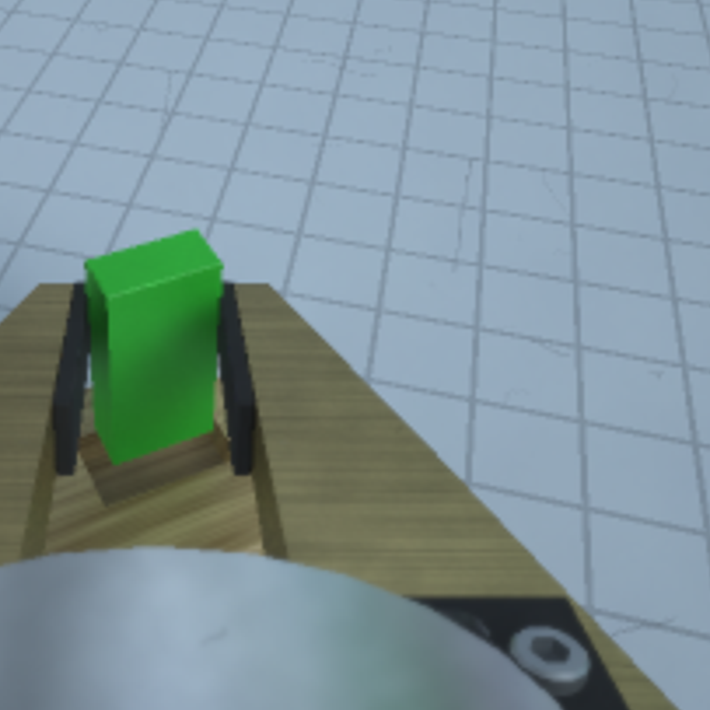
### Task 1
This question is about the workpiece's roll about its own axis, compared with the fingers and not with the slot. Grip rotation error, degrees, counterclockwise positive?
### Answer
+24°
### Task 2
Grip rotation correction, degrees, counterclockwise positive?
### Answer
-24°
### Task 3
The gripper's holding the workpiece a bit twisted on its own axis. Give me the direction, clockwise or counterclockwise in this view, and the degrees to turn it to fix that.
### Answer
Clockwise, 24°
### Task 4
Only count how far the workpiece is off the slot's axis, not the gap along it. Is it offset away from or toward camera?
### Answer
Away
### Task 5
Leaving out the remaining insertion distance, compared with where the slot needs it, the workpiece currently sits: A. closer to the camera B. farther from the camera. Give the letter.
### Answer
B
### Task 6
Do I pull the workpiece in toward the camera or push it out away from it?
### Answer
Pull it in toward the camera, 2.2 mm.
